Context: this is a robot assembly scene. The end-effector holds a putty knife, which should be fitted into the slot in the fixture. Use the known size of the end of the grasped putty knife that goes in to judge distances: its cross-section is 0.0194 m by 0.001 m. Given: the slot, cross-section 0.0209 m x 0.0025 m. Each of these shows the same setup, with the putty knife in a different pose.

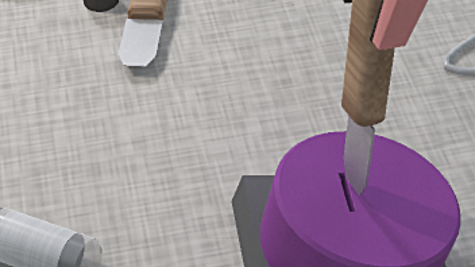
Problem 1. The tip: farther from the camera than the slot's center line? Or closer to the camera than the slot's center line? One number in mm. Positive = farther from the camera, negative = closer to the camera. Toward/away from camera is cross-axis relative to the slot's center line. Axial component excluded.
1.3

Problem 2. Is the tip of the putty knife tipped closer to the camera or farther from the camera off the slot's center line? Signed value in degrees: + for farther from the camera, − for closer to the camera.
-3

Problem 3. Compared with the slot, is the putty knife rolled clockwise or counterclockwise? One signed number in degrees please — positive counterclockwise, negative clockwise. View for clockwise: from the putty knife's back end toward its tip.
13

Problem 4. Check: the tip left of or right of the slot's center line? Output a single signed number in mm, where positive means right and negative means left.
1.5

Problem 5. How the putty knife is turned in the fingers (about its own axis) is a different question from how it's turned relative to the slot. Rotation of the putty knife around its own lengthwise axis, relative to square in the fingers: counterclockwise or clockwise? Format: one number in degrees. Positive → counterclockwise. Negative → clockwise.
0

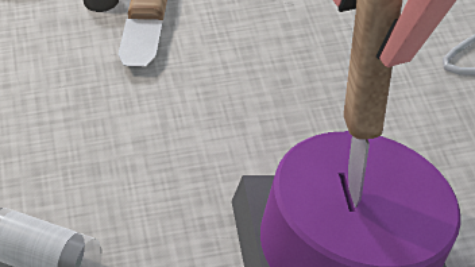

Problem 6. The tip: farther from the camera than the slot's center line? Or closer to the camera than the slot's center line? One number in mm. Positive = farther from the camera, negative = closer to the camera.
-4.2

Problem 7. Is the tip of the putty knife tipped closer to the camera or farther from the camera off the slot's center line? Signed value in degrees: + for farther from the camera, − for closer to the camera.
-2

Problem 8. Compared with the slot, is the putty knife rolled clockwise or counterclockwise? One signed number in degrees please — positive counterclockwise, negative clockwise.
-1

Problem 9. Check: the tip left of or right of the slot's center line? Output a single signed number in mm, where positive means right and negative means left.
2.8

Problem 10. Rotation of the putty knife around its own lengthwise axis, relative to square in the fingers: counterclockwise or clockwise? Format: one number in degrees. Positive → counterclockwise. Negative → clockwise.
-24

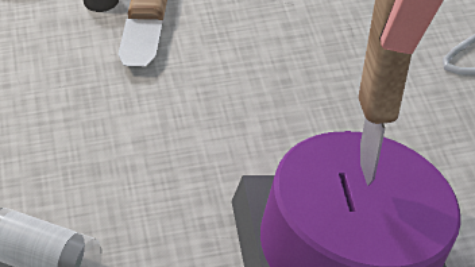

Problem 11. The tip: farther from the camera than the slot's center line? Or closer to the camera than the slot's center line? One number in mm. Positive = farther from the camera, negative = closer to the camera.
2.0

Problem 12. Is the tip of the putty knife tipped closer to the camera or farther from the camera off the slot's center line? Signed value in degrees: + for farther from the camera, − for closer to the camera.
4

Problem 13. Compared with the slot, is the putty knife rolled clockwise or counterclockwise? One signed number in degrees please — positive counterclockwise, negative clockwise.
1

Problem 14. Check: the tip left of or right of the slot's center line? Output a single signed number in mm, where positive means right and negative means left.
4.2

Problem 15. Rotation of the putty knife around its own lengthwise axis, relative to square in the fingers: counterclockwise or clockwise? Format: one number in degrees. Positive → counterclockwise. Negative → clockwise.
10

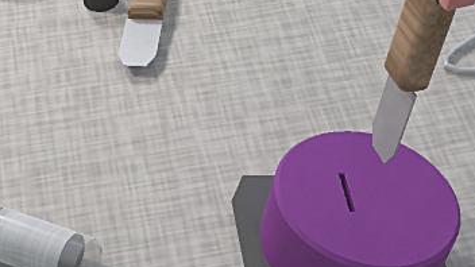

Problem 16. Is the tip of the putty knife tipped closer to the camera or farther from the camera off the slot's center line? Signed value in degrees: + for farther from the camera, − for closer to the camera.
-4

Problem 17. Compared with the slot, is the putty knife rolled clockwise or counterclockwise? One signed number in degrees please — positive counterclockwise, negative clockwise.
10

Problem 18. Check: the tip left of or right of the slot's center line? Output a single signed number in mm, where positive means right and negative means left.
6.4

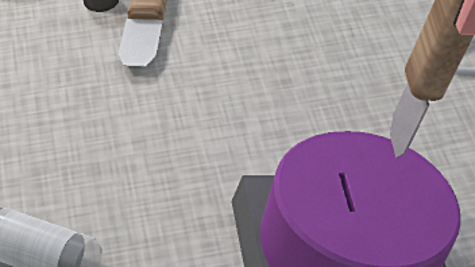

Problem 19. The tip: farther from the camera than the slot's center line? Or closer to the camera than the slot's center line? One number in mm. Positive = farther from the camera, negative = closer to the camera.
6.9

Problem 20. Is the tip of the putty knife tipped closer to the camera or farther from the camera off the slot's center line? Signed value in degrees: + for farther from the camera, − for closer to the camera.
7

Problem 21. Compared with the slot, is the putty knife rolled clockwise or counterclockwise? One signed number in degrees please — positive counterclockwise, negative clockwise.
0

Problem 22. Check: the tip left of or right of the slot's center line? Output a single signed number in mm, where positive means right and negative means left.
10.7

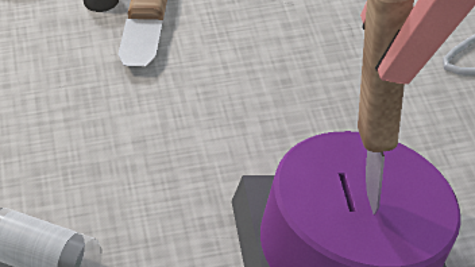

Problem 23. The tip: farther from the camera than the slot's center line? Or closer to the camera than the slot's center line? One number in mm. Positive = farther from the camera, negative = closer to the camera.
-5.1

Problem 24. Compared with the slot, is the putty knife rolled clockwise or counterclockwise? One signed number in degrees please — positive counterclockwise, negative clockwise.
0

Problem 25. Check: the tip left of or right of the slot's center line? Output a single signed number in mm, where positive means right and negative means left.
10.6

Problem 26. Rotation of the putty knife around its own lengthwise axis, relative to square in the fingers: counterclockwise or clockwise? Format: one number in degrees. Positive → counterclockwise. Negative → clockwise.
1

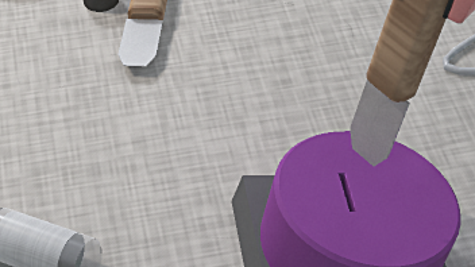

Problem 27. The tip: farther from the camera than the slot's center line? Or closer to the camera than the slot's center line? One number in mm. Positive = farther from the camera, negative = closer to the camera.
-6.4

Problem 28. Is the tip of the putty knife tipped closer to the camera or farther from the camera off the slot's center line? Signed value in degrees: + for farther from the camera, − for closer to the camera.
1

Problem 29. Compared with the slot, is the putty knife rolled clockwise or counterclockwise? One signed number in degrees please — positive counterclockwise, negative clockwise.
34

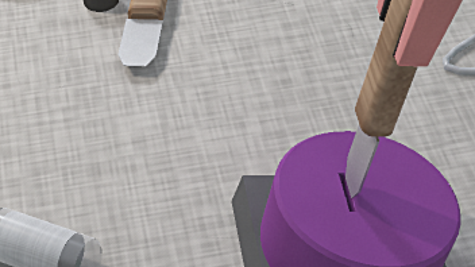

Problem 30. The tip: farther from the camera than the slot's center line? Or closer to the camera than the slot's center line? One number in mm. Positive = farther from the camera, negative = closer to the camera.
0.0

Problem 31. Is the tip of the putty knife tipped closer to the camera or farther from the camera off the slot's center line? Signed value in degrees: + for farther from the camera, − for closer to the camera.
0

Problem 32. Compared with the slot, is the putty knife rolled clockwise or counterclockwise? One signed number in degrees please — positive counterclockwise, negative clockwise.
0

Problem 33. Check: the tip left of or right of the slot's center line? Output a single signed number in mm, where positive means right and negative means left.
0.0

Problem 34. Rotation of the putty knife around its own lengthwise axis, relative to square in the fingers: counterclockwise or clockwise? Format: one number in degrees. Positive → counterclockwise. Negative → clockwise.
0
